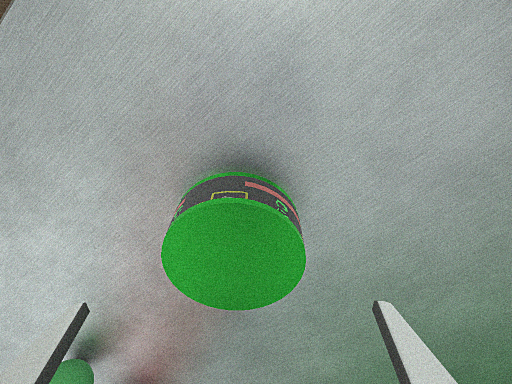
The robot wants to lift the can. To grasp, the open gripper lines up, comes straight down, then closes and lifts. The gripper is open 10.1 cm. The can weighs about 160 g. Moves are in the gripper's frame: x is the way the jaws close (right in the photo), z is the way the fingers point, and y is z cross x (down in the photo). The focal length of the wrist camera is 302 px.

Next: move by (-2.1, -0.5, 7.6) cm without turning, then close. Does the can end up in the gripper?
No

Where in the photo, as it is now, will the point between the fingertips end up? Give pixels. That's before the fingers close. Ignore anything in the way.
(202, 188)
